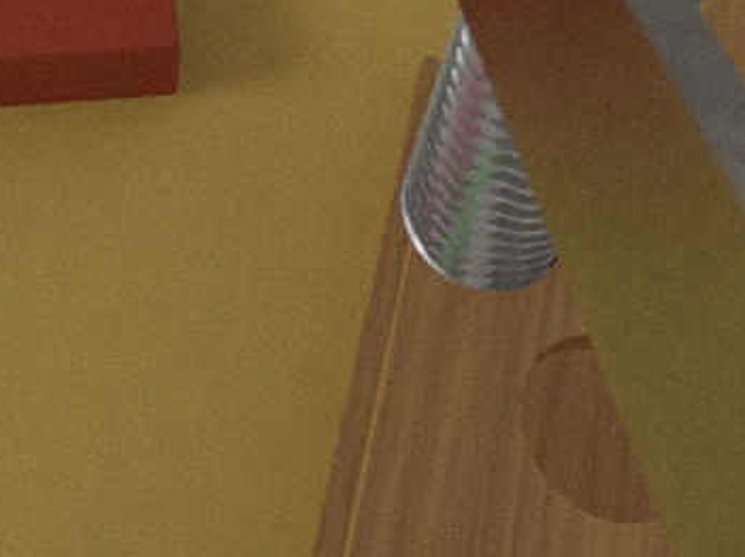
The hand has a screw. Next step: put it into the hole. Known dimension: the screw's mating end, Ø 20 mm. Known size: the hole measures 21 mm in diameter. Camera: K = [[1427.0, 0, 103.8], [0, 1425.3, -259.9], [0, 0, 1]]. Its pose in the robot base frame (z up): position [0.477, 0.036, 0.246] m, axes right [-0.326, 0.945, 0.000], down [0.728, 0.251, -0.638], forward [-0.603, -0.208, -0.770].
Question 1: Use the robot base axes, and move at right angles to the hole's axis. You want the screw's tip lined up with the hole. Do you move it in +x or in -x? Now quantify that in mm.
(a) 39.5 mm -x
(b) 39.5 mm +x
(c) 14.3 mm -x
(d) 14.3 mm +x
d
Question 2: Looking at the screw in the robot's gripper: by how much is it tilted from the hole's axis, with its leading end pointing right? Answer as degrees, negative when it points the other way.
0.0
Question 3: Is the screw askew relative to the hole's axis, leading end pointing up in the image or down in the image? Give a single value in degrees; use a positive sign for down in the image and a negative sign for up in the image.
3.4
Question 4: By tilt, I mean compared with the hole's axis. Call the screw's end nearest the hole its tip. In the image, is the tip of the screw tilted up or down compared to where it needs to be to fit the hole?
down
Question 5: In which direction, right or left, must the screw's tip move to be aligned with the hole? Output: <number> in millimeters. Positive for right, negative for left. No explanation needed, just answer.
14.7
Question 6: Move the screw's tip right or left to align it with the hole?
right
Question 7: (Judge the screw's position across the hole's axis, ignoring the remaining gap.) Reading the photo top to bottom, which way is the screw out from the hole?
Toward the top
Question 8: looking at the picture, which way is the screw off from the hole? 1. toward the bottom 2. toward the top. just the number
2
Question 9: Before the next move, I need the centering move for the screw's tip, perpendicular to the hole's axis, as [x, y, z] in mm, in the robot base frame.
[14.3, 20.5, 0.0]
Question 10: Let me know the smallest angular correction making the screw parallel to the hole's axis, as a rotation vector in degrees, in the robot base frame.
[-1, 3, 0]
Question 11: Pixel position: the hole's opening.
[609, 425]
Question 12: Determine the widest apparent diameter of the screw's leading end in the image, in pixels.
161 px
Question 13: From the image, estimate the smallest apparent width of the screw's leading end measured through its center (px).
133 px
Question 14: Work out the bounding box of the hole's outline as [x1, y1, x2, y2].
[520, 334, 700, 523]
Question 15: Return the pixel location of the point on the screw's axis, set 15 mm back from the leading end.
[505, 158]
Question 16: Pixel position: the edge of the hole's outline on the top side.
[590, 334]
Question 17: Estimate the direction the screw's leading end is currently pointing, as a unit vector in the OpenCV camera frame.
[0.00, 0.68, 0.73]
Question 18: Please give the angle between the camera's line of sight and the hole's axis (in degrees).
22.4°
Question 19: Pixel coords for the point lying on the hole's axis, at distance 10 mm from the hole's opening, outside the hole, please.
[633, 401]
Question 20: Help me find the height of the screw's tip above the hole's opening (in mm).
13.2 mm
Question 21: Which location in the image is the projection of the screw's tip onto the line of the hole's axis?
[641, 393]
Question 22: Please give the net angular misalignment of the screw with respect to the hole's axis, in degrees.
3.4°
